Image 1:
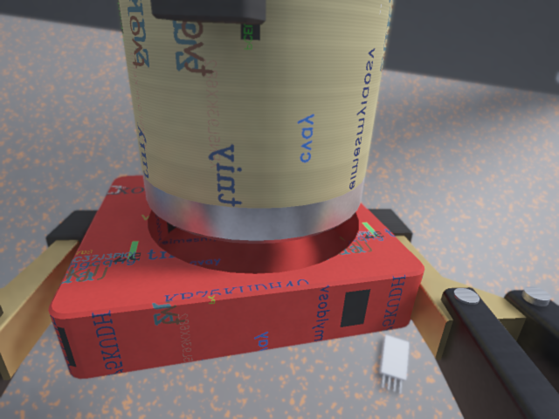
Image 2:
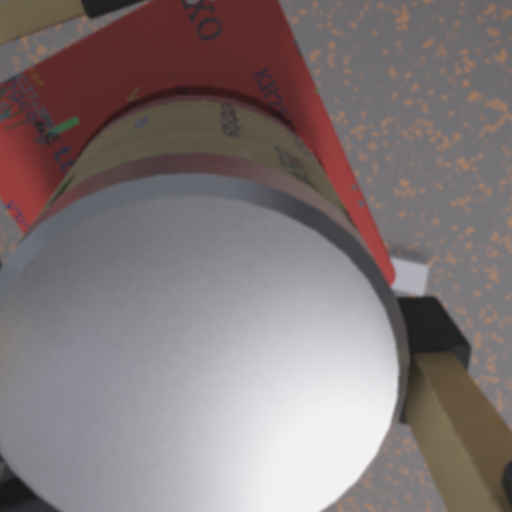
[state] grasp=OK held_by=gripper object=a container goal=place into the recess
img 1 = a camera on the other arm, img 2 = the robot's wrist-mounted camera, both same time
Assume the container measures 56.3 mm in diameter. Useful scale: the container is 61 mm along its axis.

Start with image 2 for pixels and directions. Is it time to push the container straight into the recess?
Yes. It's lined up and straight, so guide it straight in.
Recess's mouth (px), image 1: (255, 211)
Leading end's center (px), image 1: (255, 192)
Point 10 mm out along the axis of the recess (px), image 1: (256, 178)
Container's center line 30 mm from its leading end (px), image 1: (257, 76)
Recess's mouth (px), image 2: (201, 225)
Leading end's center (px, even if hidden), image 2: (201, 234)
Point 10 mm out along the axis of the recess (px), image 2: (200, 241)
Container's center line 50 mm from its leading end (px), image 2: (197, 351)
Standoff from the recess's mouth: 5.7 mm
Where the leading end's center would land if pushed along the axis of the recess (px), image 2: (201, 225)
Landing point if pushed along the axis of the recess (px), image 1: (255, 211)
